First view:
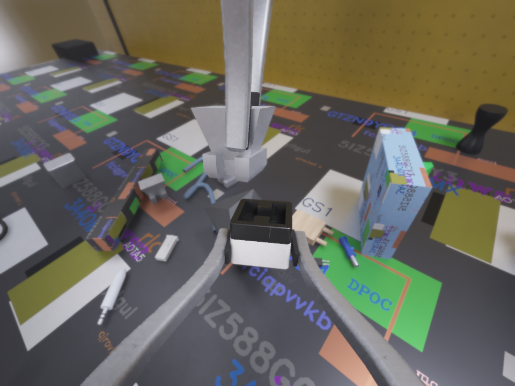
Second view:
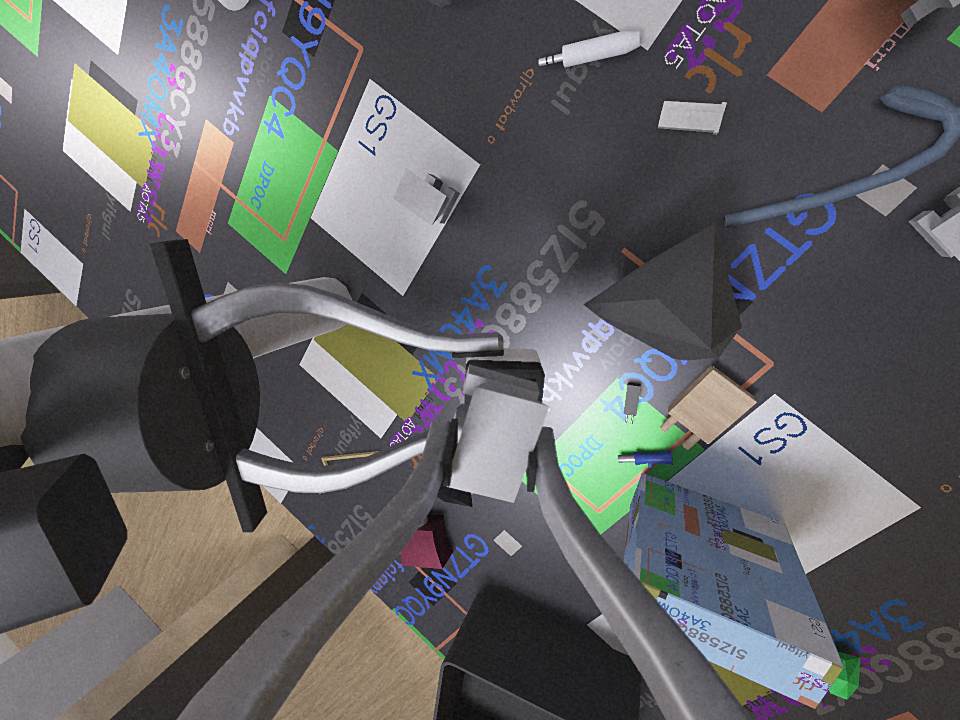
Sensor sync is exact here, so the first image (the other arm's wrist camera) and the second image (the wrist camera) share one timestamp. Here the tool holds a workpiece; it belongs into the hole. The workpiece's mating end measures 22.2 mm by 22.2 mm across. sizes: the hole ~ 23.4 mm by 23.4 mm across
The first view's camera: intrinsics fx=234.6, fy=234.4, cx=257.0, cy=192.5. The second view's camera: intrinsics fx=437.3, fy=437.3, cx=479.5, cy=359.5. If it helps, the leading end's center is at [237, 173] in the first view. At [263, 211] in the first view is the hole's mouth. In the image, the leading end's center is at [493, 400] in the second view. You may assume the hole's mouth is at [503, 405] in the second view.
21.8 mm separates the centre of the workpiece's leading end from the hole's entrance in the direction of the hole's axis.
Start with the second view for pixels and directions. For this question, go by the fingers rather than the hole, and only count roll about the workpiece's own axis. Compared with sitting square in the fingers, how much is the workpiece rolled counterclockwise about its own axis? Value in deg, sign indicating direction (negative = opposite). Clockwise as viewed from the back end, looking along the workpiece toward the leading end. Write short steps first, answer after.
Across its leading end, its midline runs from [465, 392] to [520, 407]
Square in the fingers, that would run from [464, 399] to [521, 401]
So it's rolled about 14° clockwise
Answer: -14
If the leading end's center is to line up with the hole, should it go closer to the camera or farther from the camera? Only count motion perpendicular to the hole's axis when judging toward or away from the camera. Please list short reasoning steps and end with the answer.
The second view: leading end at [493, 400], hole at [503, 405]
The first view: leading end at [237, 173], hole at [263, 211]
Let g be the gap along the axis, d the offset away from the second view's camera, and s the offset to the right in the second view
s ≈ -3.5 mm
In the second view it looks -1.9 mm out along the axis: 0.46 g + 0.89 d + 0.02 s = -1.9
In the first view it looks 17.7 mm out along the axis: 0.89 g + 0.01 d + 0.45 s = 17.7
Solving: g = 21.8 mm, d = -13.3 mm
Answer: farther
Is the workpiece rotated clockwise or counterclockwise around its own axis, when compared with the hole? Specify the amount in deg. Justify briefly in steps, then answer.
Across its leading end, its midline runs from [465, 392] to [520, 407]
Matched to the hole, that would run from [464, 399] to [521, 401]
So it's rolled about 14° clockwise
Answer: 14° clockwise
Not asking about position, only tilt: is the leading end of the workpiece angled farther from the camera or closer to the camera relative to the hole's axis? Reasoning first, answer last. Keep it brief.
Leading end at [493, 400]
20 mm back along its center line: [494, 429]
If it were straight, that would be at [494, 431]
The difference has a component of 1.7 px closer to the camera
At about 3.04 px/mm, that's 1.7 / 3.04 = 0.6 mm
Its back end leans asin(0.6 / 20) = 2° that way, so its leading end points farther from the camera
Answer: farther
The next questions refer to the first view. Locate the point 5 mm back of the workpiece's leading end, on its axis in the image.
[236, 163]
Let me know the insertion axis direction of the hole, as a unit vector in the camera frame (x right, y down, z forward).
[-0.02, 0.92, 0.38]
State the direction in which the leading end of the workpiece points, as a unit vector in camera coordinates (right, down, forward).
[0.01, 0.92, 0.39]
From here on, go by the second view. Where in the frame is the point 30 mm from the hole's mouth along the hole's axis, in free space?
[507, 447]
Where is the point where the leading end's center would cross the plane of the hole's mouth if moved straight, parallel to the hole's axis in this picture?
[491, 374]
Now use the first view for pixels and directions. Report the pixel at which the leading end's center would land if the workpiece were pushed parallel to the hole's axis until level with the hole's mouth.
[237, 213]
